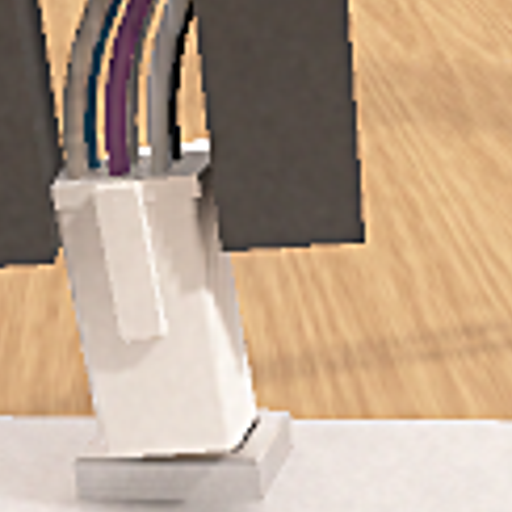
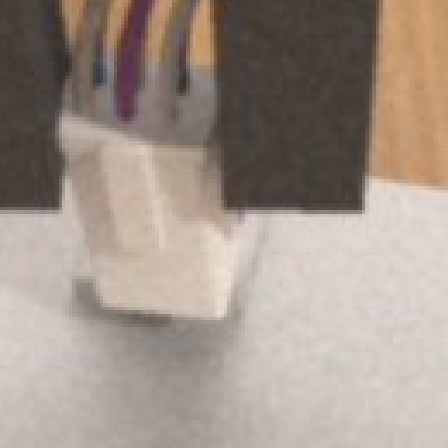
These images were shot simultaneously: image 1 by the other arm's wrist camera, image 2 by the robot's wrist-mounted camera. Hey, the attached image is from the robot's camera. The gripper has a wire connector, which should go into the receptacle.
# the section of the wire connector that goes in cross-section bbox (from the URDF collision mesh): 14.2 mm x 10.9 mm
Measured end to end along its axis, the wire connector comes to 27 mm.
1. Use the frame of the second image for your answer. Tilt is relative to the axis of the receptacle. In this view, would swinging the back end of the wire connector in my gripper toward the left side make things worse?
Yes
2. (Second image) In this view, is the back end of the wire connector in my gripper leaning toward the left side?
Yes
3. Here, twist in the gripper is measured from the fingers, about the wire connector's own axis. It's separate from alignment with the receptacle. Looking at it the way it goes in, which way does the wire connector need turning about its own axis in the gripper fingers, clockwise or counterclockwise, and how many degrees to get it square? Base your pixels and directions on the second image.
11° counterclockwise
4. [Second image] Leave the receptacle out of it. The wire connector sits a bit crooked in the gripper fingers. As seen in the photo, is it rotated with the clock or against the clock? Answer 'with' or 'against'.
with
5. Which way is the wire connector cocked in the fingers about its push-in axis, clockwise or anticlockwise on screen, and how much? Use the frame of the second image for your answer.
clockwise, 11°
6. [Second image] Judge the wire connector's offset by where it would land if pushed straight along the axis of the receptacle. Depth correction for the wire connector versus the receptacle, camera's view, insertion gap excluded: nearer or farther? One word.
farther
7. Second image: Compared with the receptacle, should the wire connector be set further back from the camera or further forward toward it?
Further back
